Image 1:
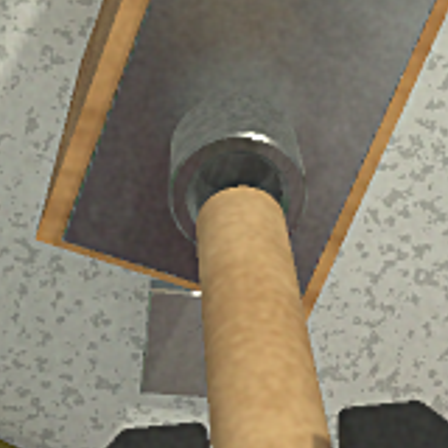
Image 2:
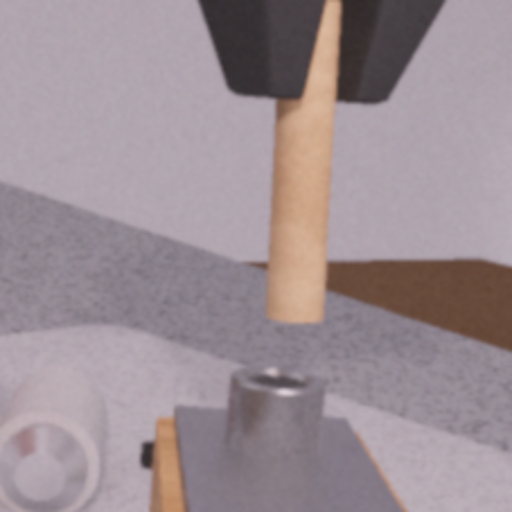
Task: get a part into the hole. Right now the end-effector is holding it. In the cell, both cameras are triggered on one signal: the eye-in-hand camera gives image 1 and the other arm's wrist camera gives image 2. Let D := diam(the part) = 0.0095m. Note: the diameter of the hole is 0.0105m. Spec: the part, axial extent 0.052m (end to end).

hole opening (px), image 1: [238, 197]
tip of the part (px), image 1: [240, 225]
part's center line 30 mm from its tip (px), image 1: [268, 430]
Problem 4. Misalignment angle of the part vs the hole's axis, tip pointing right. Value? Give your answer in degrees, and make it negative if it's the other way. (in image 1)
-1
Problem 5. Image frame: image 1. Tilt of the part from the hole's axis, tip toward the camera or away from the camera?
toward
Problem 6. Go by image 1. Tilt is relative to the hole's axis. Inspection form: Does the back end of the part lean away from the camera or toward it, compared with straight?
The back end leans 3° away from the camera.
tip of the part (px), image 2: [294, 317]
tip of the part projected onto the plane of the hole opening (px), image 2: [287, 382]
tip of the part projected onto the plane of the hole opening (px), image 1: [236, 176]
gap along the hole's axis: 11.4 mm
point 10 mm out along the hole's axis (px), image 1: [242, 242]
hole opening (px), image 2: [278, 378]
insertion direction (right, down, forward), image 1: [-0.01, -0.29, 0.96]
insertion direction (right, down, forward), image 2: [-0.06, 0.98, 0.19]
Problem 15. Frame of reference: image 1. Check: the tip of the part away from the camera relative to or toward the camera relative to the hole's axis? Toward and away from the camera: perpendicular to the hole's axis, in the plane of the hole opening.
toward
